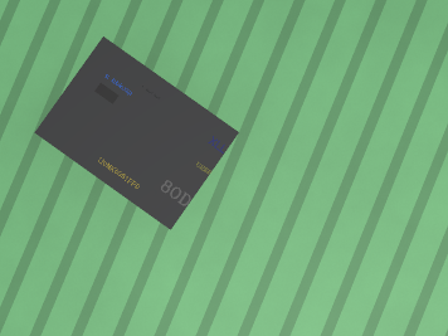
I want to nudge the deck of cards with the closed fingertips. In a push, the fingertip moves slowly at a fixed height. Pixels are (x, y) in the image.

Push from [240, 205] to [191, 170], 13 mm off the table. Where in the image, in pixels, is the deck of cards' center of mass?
[137, 131]

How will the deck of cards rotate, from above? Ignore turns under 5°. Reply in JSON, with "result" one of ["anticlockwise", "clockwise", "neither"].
{"result": "neither"}
